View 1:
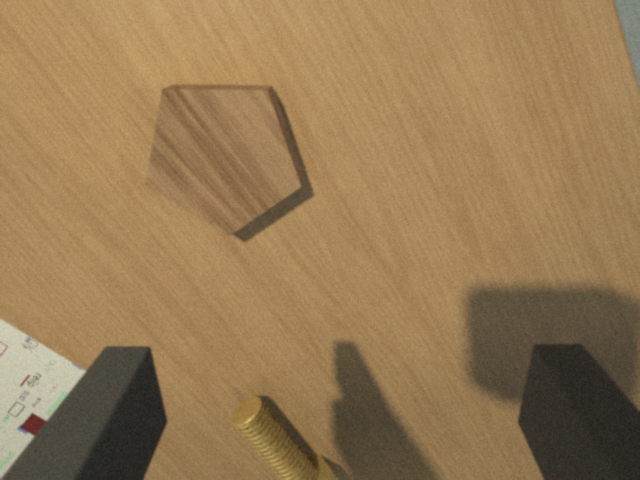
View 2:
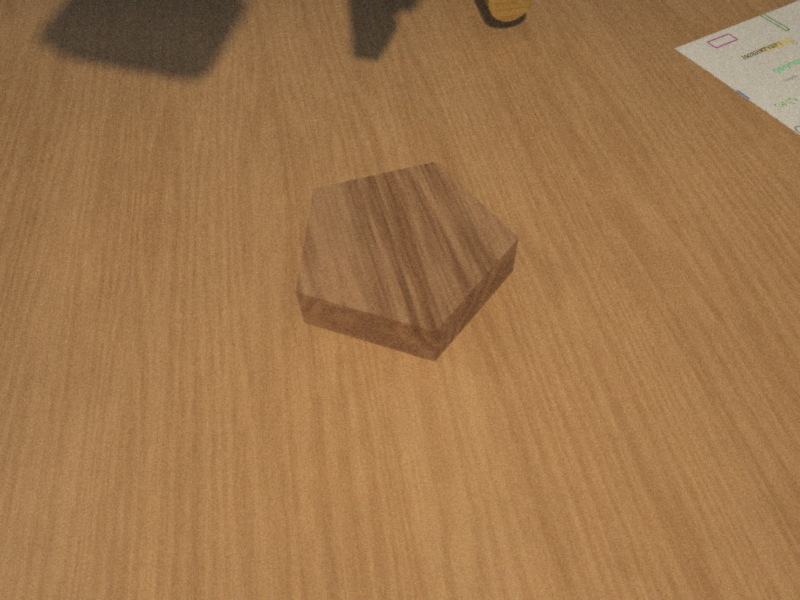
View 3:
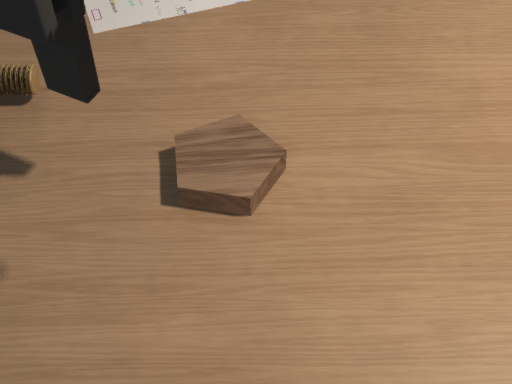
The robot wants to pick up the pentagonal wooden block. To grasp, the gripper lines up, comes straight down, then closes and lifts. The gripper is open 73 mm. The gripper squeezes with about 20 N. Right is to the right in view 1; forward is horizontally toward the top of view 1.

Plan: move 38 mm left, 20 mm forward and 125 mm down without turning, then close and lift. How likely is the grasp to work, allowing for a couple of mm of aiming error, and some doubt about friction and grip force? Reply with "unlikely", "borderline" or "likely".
unlikely

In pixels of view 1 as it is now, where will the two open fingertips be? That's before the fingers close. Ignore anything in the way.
(163, 141) and (333, 137)
